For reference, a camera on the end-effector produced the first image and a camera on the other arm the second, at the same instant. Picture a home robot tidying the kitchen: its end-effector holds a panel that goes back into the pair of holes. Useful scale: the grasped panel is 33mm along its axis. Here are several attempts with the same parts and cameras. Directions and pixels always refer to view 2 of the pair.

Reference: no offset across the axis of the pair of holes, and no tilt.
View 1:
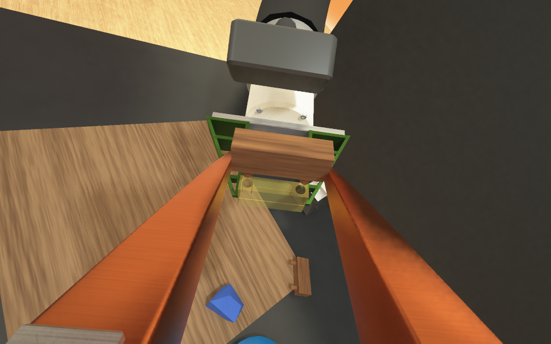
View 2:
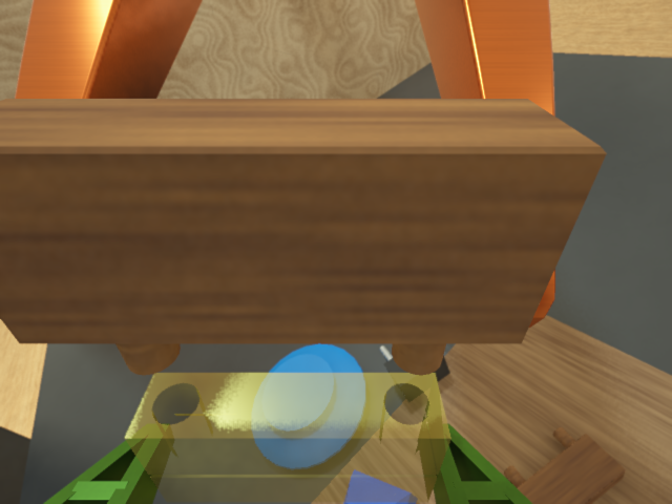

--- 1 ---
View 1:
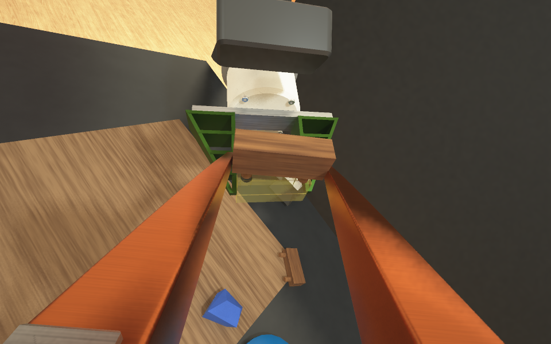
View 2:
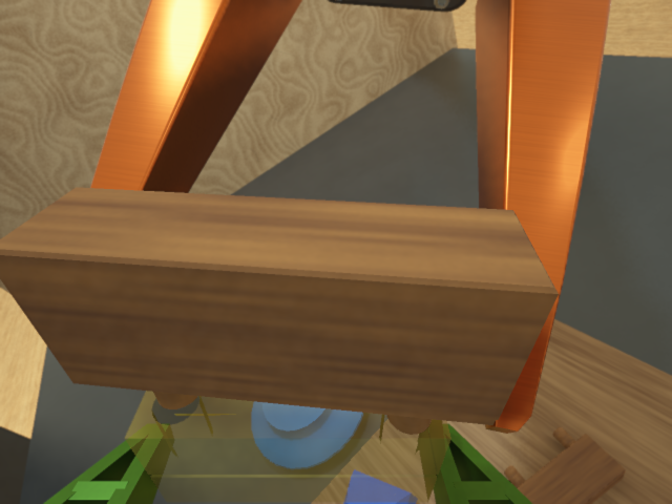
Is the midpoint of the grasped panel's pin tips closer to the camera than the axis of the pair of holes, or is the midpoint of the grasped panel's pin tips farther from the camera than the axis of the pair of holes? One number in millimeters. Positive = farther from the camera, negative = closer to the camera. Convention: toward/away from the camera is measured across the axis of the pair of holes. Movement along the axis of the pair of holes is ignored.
-0.1
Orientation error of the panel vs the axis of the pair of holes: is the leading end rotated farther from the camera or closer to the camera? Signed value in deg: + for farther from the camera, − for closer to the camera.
0
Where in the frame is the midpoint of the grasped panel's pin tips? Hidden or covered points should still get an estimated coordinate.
[291, 402]
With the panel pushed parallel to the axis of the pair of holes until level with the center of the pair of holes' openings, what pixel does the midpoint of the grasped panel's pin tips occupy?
[291, 403]

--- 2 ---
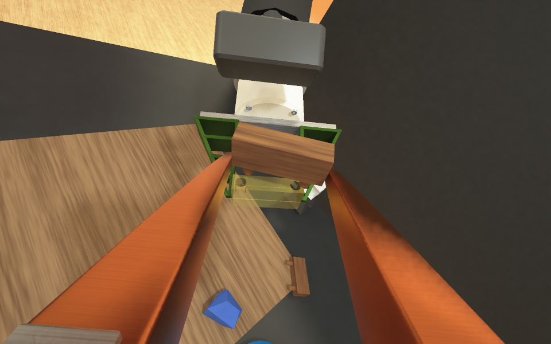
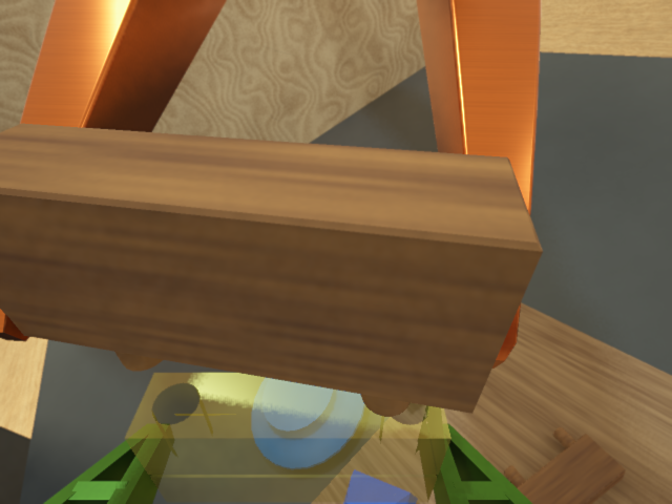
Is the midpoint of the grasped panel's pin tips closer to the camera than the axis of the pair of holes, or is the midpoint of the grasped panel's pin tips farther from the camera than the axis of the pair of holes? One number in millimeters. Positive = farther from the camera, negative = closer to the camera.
+1.1
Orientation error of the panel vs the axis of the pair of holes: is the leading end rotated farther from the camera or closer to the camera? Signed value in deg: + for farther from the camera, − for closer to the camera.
+2
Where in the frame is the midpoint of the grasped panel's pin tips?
[260, 373]
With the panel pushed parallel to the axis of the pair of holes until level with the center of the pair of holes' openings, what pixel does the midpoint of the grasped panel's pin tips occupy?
[266, 402]

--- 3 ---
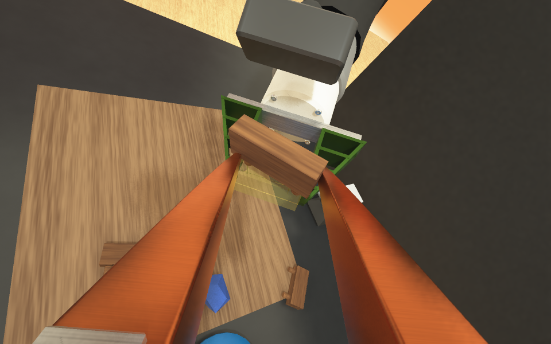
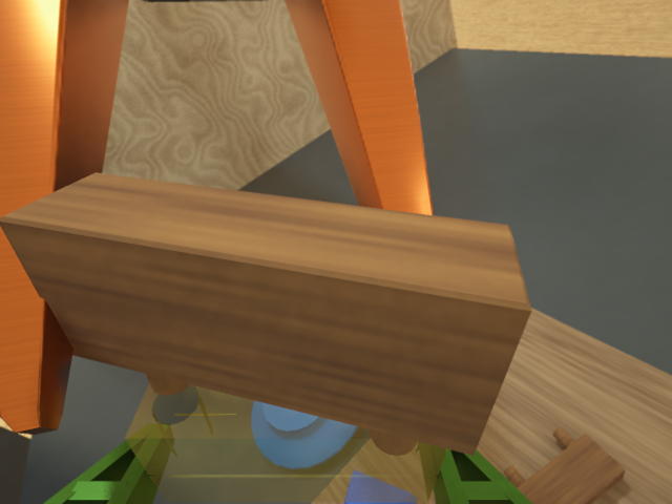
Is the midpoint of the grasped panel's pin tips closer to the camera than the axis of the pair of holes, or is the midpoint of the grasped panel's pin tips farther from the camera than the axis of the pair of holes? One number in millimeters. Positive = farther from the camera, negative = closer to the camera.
-0.1
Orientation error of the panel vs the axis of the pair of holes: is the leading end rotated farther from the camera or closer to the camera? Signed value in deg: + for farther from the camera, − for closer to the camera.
-3
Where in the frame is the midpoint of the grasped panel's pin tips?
[276, 405]
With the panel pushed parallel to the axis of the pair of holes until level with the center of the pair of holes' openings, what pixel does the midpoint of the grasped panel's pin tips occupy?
[277, 406]
